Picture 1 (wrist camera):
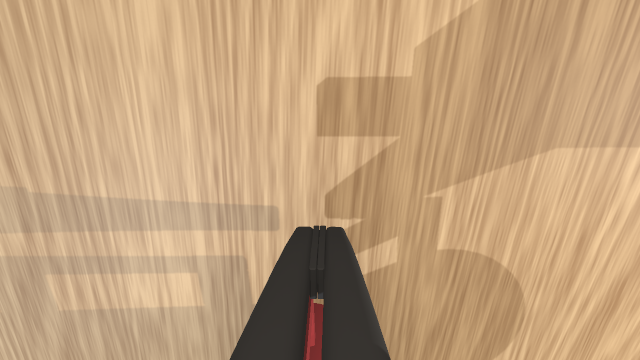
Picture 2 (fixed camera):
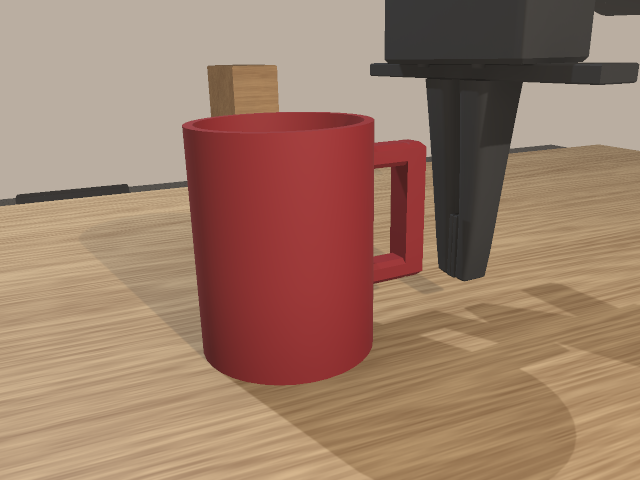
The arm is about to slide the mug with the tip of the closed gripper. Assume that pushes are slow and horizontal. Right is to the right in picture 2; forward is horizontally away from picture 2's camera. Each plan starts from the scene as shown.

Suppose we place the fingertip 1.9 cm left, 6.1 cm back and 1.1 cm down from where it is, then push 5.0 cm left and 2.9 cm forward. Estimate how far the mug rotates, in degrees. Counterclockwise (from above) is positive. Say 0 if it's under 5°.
-8

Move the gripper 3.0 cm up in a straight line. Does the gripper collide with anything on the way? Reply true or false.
false

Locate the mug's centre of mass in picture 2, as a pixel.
[299, 247]

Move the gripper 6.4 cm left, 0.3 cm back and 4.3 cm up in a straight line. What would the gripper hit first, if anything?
The mug

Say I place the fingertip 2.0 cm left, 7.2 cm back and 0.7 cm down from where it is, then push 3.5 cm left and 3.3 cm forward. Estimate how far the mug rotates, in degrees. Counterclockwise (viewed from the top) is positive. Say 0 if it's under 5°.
0

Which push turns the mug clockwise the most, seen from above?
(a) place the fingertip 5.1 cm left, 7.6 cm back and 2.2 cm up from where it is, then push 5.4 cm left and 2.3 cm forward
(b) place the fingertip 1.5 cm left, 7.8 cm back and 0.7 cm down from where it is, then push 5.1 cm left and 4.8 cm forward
(a)
